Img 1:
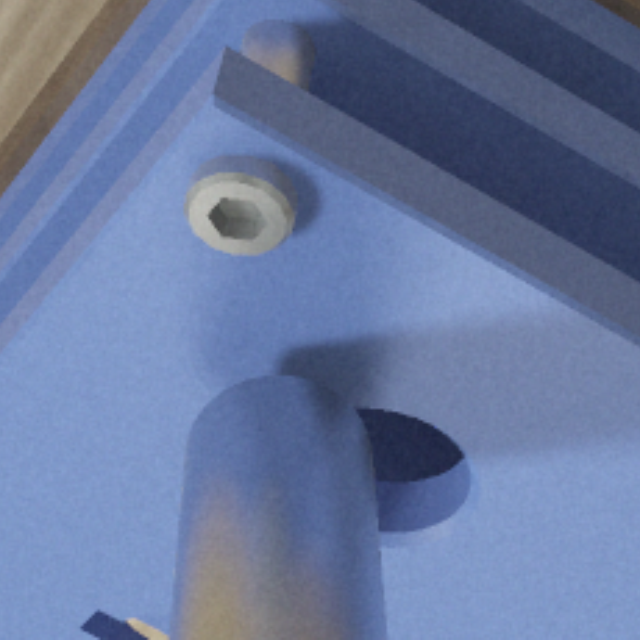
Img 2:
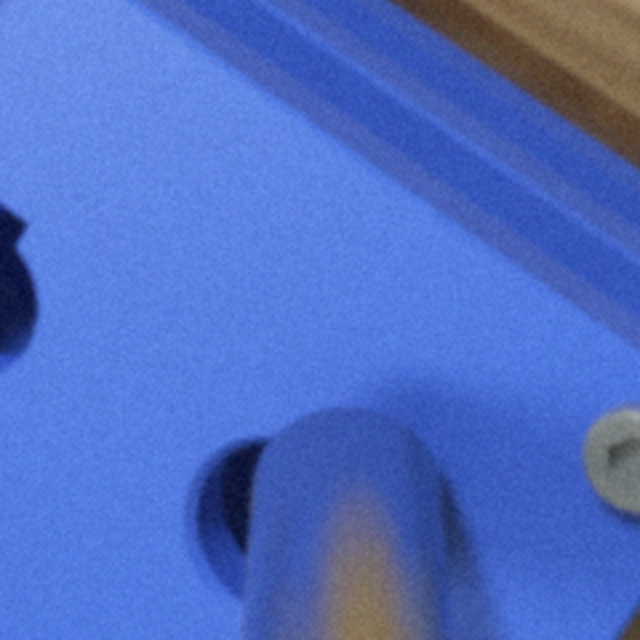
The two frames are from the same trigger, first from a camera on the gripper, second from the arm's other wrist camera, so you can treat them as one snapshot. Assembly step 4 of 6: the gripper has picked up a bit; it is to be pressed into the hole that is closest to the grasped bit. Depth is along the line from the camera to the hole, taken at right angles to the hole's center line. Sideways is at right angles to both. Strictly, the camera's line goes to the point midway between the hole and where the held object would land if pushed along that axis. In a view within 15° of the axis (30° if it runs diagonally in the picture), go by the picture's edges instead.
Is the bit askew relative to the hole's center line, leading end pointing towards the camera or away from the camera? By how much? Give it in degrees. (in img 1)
away, 20 deg
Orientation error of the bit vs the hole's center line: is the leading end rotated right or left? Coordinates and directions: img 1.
left
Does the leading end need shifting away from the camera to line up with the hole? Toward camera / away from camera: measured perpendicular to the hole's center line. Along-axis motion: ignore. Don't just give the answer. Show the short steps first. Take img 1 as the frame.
Img 1: leading end at (278, 449), hole at (376, 479)
Img 2: leading end at (346, 481), hole at (278, 535)
Let g be the gap along the axis, d the offset away from img 1's camera, and s the offset to the right in img 1
s ≈ -6.7 mm
In img 1 it looks -0.8 mm out along the axis: 0.77 g + 0.63 d + 0.02 s = -0.8
In img 2 it looks 0.9 mm across the axis (right is positive): -0.83 d + 0.56 s = 0.9
Solving: g = 3.7 mm, d = -5.6 mm
So: yes
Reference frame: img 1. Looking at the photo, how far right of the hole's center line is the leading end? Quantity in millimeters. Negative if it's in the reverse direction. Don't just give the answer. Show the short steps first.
Leading end at (278, 449), hole at (376, 479)
Gap along the axis ≈ 3.7 mm
Pushed straight in, it lands at (286, 405)
Its miss has a component of 100.6 px left
Scale that way ≈ 14.96 px/mm
Offset = 100.6 / 14.96 = 6.7 mm
So: -6.7
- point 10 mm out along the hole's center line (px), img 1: (359, 604)
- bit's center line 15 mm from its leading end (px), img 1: (278, 588)
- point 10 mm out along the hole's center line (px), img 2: (220, 599)
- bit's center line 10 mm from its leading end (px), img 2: (346, 569)
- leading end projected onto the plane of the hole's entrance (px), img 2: (365, 460)
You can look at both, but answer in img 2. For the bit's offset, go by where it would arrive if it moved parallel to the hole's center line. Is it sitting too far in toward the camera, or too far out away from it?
Too far in toward the camera
